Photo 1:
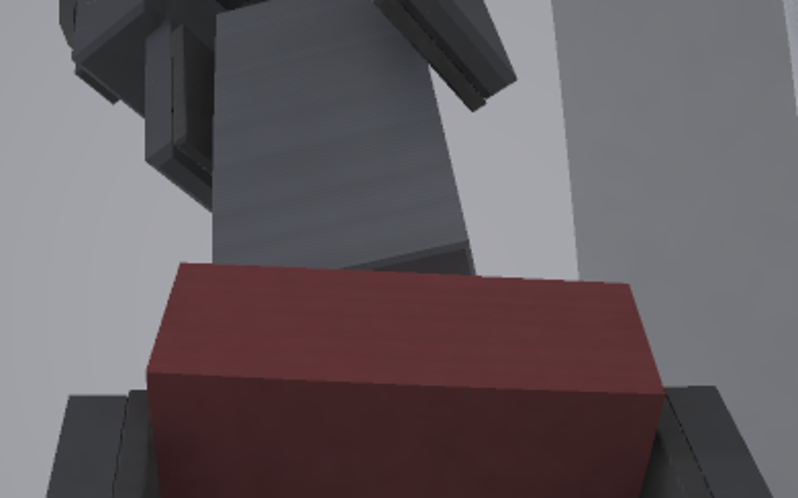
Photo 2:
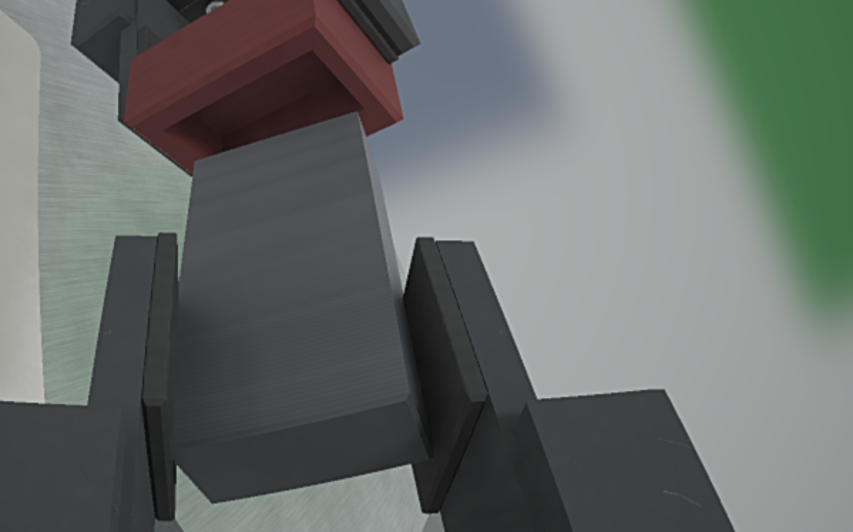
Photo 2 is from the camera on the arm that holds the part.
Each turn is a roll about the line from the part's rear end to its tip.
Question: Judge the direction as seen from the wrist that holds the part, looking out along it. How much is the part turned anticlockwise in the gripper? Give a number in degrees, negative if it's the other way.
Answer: +24

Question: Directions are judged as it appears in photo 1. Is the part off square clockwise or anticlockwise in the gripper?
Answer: Clockwise

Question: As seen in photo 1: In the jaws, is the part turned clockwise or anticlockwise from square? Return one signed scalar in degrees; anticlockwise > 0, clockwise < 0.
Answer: -24

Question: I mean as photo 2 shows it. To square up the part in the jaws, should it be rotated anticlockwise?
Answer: No
